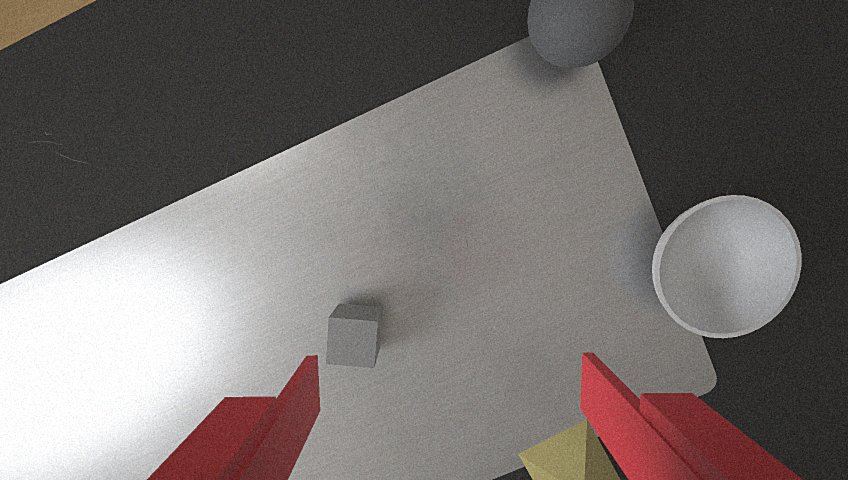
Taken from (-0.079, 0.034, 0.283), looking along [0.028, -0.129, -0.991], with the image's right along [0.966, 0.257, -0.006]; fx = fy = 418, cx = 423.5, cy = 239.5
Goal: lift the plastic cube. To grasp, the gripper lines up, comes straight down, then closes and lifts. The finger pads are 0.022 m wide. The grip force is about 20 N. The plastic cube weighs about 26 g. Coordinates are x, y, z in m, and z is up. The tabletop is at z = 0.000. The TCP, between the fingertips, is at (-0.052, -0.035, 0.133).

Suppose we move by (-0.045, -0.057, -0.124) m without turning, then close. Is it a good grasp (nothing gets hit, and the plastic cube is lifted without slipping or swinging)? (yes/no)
yes

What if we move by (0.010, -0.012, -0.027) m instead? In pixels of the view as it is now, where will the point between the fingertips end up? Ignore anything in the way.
(460, 382)

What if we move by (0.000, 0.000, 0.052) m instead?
(460, 475)
